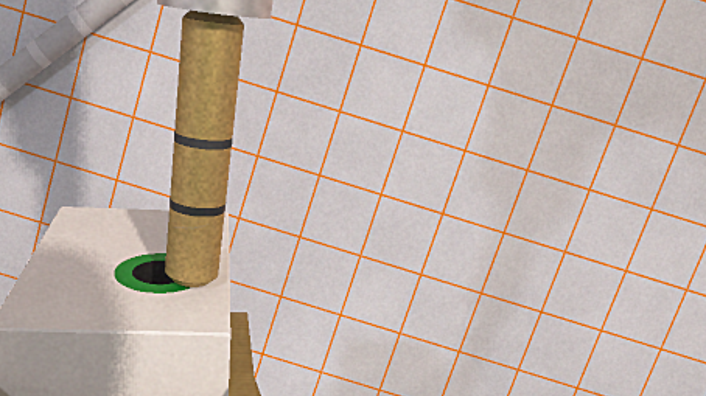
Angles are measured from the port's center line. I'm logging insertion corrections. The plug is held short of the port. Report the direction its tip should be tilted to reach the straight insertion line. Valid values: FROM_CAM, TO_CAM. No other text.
FROM_CAM

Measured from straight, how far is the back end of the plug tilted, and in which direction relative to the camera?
2°, away from the camera

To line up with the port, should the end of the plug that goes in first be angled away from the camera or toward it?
away

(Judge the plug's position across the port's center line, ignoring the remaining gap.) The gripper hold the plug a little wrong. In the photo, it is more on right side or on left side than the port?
Right side

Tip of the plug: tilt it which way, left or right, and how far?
4° to the right

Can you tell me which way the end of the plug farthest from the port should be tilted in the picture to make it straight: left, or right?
Left

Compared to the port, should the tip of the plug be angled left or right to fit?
Right.

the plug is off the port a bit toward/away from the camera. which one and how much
toward, 2.6 mm
